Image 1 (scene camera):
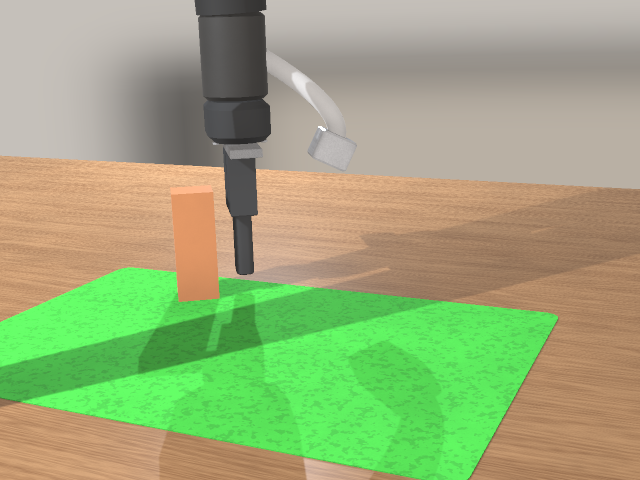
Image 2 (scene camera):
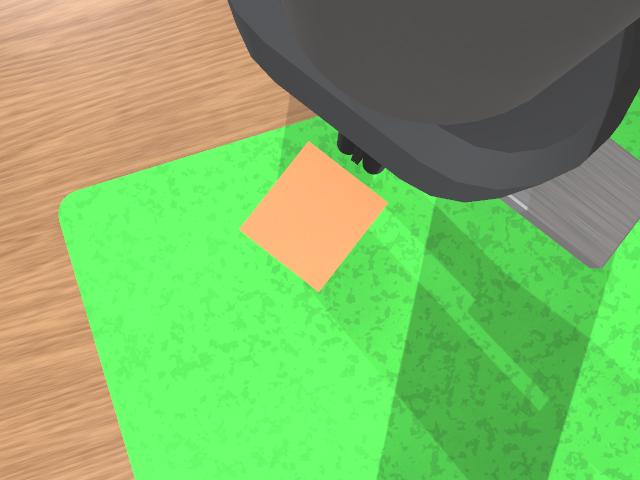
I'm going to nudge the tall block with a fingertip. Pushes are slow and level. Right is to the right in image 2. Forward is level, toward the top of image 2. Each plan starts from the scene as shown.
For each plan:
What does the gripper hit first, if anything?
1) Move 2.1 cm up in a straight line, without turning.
Nothing
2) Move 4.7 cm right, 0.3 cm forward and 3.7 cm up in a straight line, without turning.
Nothing
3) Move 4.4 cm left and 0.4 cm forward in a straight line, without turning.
The tall block
